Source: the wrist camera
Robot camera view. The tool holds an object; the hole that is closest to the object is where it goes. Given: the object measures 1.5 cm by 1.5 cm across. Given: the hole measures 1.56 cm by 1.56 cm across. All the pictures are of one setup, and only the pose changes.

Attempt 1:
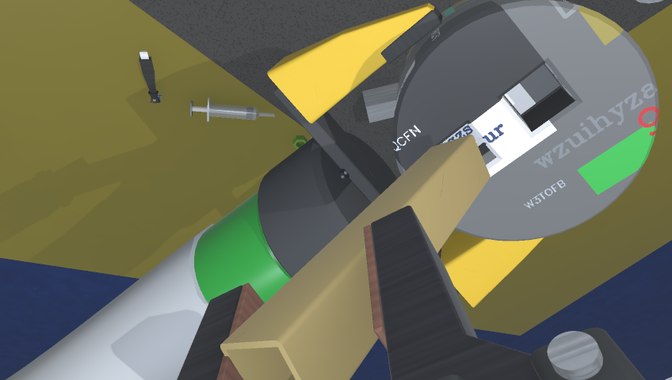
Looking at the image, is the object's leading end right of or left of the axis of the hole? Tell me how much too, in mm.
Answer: 1.5 mm left

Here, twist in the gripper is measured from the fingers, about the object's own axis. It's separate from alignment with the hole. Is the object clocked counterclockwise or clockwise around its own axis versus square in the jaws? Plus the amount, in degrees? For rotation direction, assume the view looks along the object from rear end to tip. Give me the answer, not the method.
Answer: 3.5 degrees clockwise
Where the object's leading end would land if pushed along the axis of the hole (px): (456, 148)
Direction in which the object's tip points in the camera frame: [0.51, -0.40, 0.76]

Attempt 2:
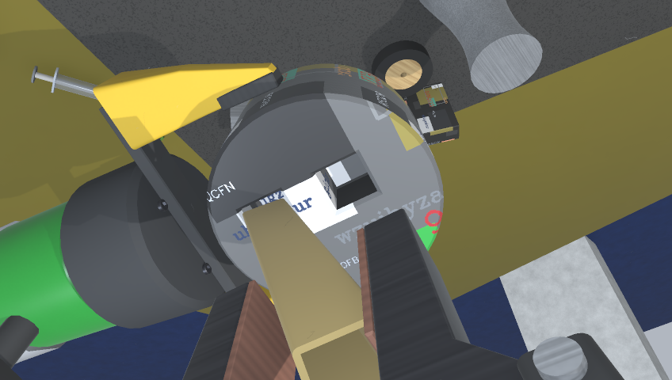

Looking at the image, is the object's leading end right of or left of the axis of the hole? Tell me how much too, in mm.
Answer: 0.0 mm

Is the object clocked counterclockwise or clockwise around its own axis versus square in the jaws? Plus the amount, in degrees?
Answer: 12.4 degrees clockwise
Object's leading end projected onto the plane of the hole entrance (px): (271, 219)
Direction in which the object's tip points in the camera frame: [-0.26, -0.16, 0.95]

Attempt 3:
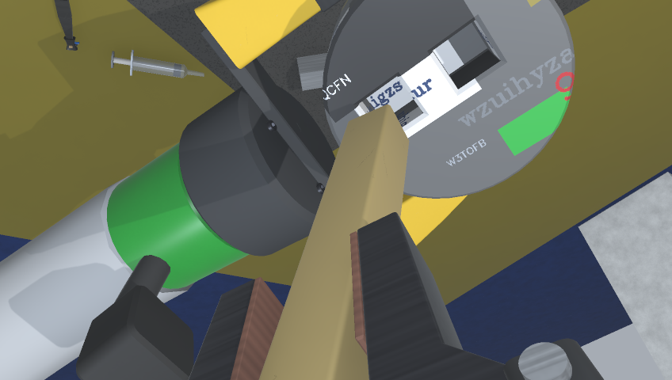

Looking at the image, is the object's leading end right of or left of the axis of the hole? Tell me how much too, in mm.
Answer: 5.0 mm left

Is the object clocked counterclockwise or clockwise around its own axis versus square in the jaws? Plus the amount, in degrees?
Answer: 0.3 degrees counterclockwise
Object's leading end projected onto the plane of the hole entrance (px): (377, 119)
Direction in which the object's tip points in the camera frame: [0.18, -0.56, 0.81]

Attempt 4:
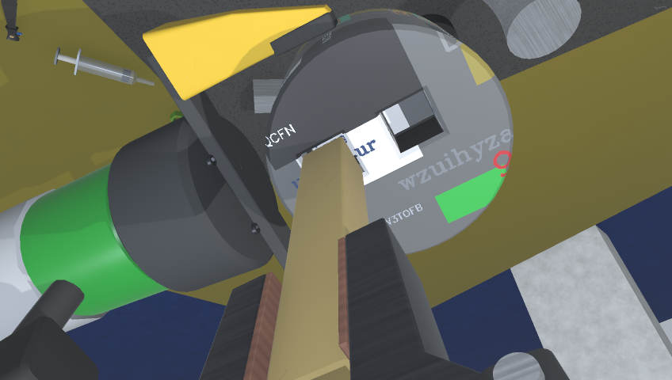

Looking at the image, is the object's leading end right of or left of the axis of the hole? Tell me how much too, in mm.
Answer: 0.0 mm

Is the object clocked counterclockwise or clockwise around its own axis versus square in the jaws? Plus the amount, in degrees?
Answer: 0.0 degrees
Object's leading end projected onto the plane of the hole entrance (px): (332, 164)
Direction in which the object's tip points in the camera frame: [0.00, -0.43, 0.90]

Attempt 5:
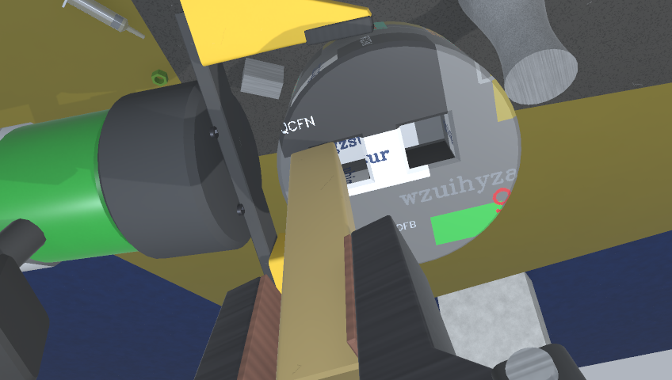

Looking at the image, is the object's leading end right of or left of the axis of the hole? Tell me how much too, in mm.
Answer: 7.8 mm left

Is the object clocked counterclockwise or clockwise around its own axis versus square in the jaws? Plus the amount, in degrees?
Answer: 12.8 degrees clockwise
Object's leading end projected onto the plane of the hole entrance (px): (318, 167)
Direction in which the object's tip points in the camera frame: [-0.06, -0.42, 0.90]

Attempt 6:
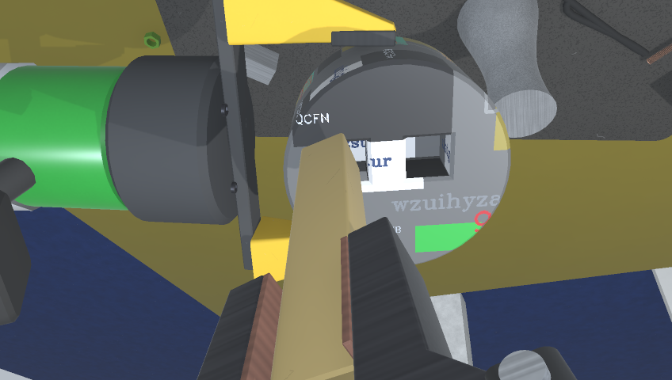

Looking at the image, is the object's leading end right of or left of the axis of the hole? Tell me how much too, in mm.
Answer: 5.2 mm left

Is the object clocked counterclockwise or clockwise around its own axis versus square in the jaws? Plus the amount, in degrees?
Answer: 6.1 degrees clockwise
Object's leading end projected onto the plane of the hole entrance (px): (330, 149)
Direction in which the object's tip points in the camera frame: [-0.01, -0.45, 0.89]
